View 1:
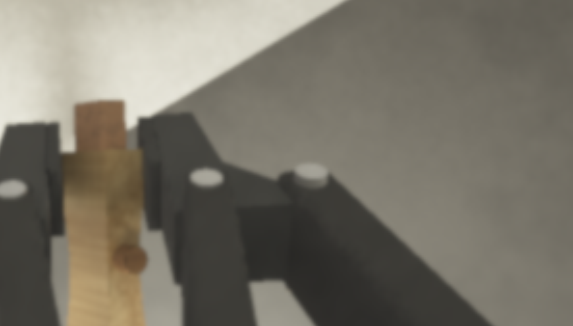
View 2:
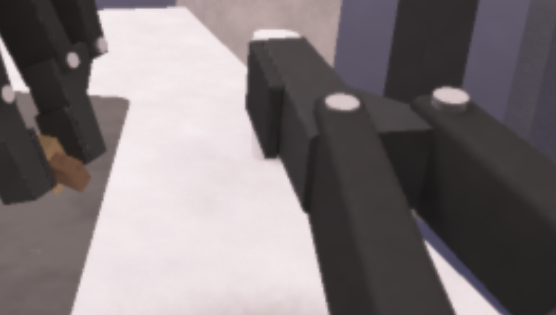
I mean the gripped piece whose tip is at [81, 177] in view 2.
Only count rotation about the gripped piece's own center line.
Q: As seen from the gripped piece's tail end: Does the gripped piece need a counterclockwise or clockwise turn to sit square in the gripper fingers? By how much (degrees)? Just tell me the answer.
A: 32° counterclockwise
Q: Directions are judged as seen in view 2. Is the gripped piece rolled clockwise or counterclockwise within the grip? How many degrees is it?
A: 32° counterclockwise
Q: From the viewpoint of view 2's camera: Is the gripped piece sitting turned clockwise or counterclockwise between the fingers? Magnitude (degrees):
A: 32° counterclockwise
